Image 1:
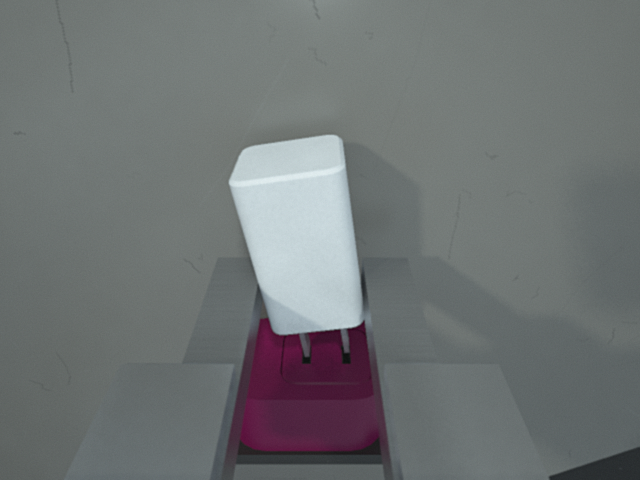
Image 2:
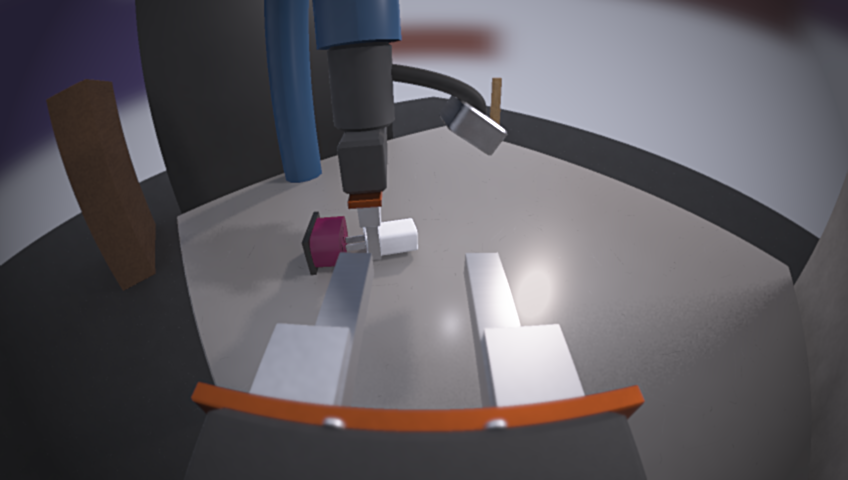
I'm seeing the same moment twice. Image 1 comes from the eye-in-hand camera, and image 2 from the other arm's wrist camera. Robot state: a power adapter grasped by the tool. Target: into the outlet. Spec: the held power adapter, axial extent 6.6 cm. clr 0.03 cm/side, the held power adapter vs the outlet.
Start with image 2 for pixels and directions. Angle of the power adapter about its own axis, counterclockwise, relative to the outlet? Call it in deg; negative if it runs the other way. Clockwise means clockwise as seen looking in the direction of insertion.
0

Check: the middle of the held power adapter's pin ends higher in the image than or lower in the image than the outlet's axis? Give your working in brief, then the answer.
Tip at [345, 244], outlet at [343, 243]
Gap along the axis ≈ 2.3 mm
Pushed straight in, it lands at [343, 244]
Its miss has a component of 0.7 px down in the image
Scale that way ≈ 1.07 px/mm
Offset = 0.7 / 1.07 = 0.7 mm
Final answer: Lower

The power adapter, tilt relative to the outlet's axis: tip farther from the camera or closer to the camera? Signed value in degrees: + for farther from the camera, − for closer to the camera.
-7

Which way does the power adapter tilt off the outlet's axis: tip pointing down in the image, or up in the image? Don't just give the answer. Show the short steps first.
Tip at [345, 244]
50 mm back along its center line: [397, 236]
If it were straight, that would be at [398, 240]
The difference has a component of 4.5 px up in the image
At about 1.07 px/mm, that's 4.5 / 1.07 = 4.2 mm
Its rear end leans asin(4.2 / 50) = 5° that way, so its tip points down in the image
Final answer: Down
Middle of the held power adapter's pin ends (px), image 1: [327, 347]
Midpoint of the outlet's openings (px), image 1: [326, 354]
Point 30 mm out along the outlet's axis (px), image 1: [327, 282]
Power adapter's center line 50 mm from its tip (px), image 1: [299, 215]
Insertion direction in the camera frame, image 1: [0.00, 0.83, 0.55]
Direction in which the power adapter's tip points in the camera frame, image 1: [0.15, 0.83, 0.54]
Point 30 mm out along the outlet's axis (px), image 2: [374, 241]
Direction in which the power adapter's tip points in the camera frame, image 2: [-0.97, 0.15, -0.19]
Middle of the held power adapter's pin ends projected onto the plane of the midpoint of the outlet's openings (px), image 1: [327, 352]

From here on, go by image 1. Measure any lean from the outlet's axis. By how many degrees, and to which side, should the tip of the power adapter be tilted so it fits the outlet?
9° to the left

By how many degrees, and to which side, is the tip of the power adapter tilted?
9° to the right
